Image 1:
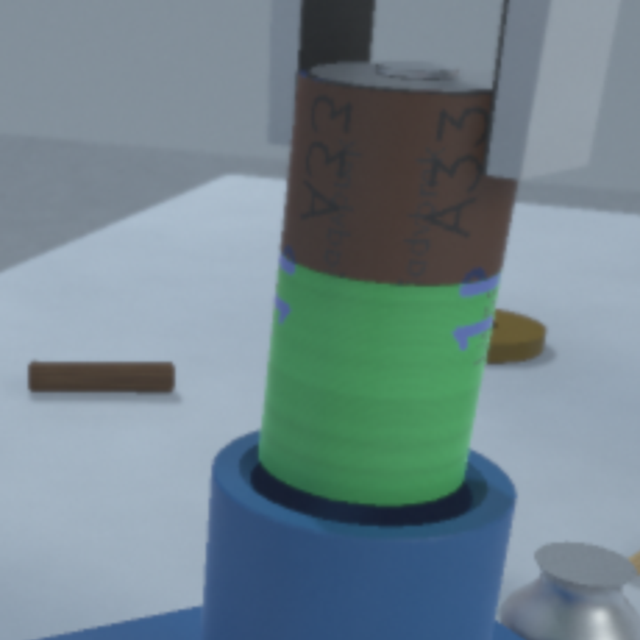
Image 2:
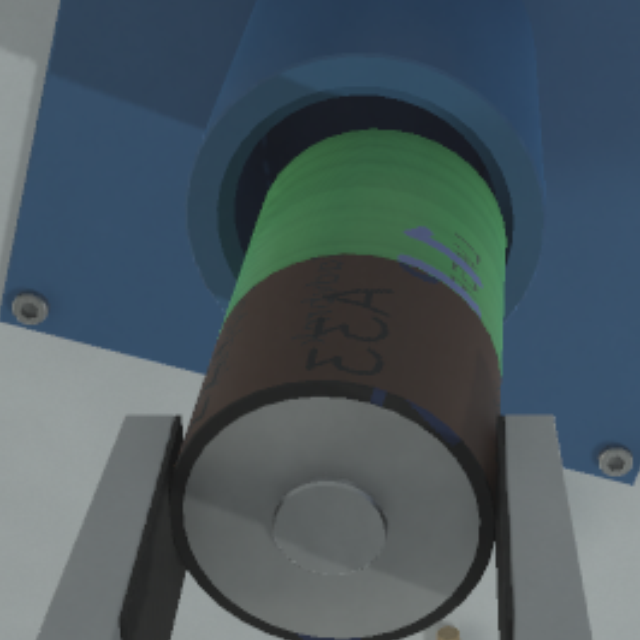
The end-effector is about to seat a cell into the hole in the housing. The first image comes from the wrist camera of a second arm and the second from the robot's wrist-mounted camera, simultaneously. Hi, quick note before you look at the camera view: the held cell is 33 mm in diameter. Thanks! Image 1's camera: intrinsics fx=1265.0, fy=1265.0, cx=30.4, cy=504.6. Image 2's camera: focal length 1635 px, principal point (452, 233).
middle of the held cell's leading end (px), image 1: (359, 463)
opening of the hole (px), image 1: (360, 473)
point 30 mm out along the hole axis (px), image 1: (382, 293)
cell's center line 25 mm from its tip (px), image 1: (380, 316)
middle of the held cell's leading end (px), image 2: (382, 241)
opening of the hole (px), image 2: (365, 224)
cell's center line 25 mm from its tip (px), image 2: (364, 338)
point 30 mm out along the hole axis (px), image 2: (347, 339)
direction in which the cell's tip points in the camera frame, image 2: [0.05, -0.45, 0.89]
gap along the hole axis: 0.5 mm
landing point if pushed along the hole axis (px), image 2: (382, 240)
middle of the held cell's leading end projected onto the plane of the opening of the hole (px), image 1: (358, 466)
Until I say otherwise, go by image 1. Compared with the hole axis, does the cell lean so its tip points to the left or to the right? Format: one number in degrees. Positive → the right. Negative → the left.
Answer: -1.4
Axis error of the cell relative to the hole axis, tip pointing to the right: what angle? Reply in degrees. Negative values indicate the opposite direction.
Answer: -1.4
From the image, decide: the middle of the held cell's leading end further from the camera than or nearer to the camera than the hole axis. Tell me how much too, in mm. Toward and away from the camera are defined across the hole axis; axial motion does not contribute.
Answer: 3.2 mm further
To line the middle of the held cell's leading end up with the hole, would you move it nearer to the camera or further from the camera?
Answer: nearer
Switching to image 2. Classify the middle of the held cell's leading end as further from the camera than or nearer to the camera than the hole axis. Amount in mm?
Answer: 1.9 mm further
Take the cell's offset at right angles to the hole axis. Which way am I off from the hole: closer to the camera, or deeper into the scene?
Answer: Deeper into the scene.
